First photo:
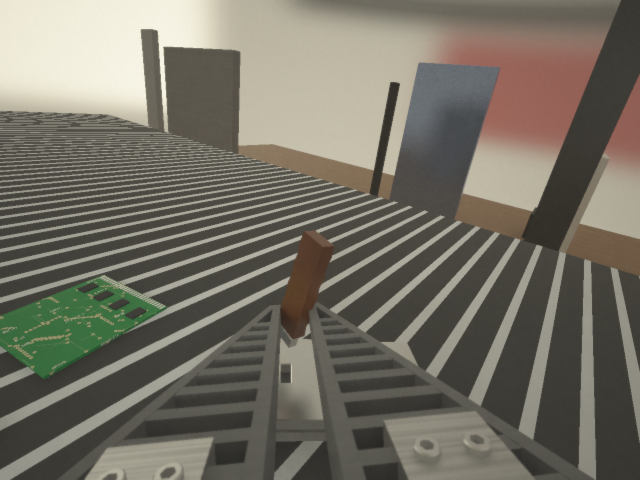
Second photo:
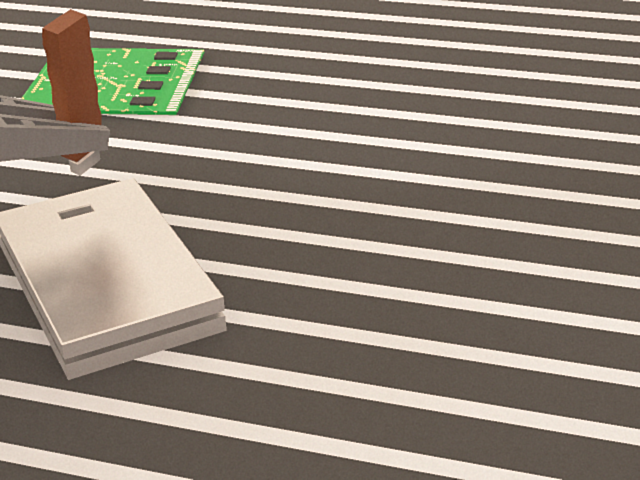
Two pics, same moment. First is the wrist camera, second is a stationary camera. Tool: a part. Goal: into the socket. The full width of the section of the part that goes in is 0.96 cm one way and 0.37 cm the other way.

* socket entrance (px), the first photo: (286, 372)
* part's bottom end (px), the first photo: (286, 339)
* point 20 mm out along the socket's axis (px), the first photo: (289, 336)
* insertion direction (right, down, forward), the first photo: [-0.12, 0.91, 0.40]
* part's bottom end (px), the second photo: (85, 166)
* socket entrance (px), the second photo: (76, 211)
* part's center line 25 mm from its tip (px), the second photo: (75, 98)
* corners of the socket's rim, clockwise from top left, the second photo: (58, 212), (90, 204), (94, 210), (62, 219)
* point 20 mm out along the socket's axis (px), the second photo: (67, 154)
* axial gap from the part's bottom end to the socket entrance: 14.1 mm
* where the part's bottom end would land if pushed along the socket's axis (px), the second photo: (91, 205)
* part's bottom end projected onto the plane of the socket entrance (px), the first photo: (284, 364)
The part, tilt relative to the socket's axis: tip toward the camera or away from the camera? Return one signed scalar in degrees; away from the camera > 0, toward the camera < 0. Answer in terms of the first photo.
1
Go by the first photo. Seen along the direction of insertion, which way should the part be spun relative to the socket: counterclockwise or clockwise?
It should be spun clockwise.
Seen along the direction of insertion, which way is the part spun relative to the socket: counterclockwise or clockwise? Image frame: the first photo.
It's spun counterclockwise.
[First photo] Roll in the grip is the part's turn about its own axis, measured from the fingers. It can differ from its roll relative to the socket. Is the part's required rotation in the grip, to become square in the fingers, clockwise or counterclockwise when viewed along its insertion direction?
Clockwise
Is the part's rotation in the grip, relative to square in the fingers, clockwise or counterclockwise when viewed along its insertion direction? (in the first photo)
Counterclockwise
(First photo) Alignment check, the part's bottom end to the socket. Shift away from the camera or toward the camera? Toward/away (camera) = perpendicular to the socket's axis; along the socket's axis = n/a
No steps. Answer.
toward
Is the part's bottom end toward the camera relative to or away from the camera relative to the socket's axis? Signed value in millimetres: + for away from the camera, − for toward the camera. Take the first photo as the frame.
5.1
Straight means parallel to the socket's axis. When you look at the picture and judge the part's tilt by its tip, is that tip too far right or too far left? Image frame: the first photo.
The tip is too far left.
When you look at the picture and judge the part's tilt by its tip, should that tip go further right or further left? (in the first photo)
The tip should go further right.
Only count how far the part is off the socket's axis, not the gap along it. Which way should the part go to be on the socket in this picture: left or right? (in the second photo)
left
